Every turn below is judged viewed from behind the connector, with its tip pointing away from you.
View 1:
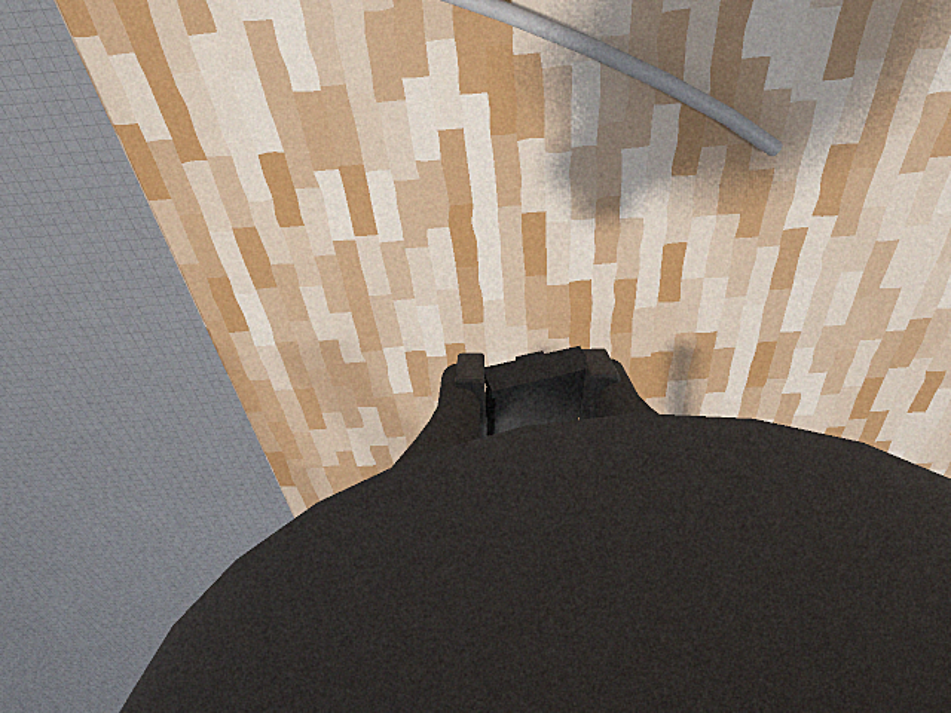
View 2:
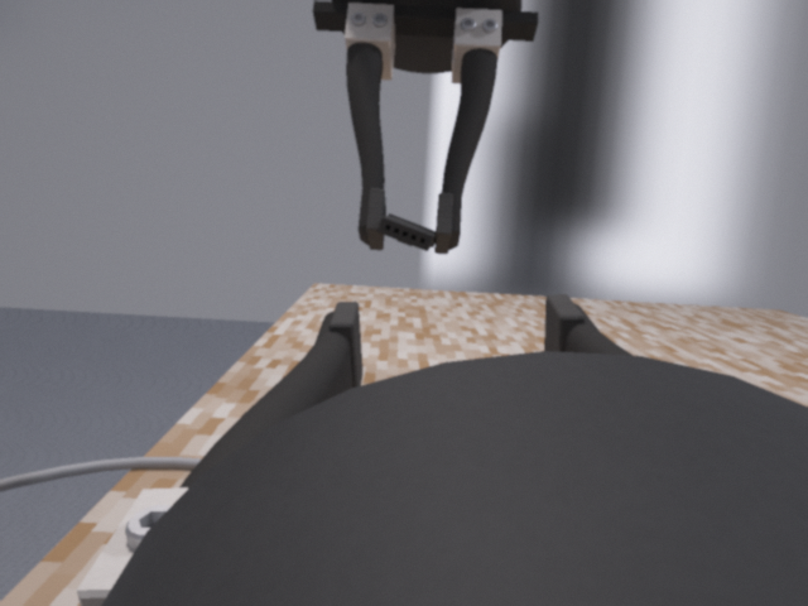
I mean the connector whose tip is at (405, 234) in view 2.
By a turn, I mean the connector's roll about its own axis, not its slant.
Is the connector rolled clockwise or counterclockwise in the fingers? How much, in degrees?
counterclockwise, 17°
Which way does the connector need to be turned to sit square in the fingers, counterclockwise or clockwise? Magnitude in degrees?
clockwise, 17°
